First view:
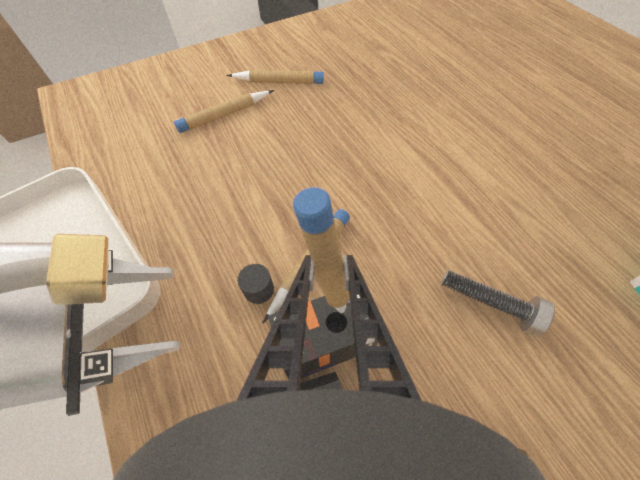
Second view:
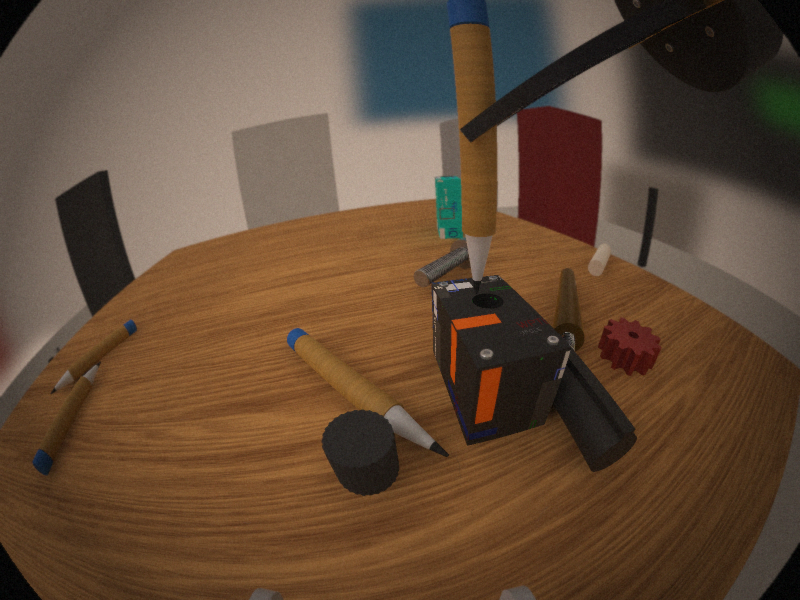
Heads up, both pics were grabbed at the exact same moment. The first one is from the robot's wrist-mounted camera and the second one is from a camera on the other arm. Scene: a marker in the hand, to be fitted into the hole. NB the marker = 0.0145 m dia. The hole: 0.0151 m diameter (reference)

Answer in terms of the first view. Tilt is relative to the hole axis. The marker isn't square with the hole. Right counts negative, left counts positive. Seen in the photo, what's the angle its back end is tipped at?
7°

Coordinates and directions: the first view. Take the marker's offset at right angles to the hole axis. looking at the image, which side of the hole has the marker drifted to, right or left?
right

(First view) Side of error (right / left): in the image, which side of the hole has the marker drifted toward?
Right

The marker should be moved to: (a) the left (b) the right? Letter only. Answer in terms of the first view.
a

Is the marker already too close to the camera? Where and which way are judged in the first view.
No

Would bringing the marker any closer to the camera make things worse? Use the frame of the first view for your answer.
No
